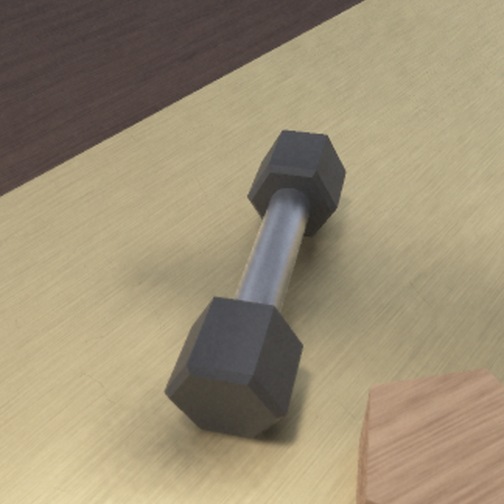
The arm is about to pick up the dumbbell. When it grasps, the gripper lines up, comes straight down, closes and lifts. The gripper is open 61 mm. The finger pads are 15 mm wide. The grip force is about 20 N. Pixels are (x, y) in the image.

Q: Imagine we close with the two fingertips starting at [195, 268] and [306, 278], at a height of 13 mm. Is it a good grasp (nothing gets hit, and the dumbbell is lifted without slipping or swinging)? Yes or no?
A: Yes
